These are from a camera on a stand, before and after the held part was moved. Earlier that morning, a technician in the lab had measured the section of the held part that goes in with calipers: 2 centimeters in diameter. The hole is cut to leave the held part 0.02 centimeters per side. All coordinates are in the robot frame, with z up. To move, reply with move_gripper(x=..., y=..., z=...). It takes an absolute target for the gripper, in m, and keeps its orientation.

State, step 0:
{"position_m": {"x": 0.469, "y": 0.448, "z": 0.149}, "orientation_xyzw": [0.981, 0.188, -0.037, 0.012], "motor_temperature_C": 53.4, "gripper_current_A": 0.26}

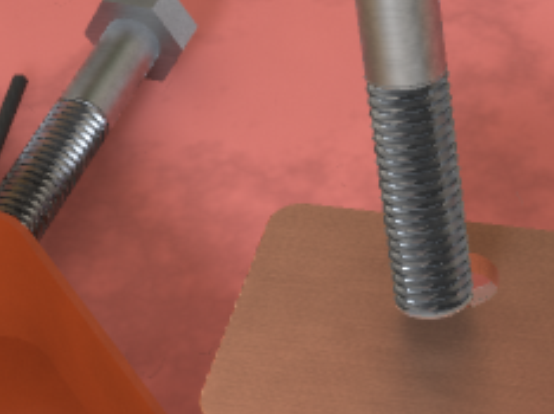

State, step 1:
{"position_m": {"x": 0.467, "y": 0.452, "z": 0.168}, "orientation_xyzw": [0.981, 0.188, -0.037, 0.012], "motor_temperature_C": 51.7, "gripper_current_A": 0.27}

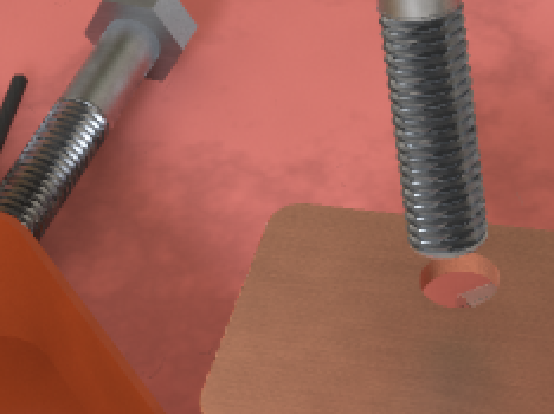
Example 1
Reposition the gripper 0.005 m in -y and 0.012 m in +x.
move_gripper(x=0.479, y=0.447, z=0.168)
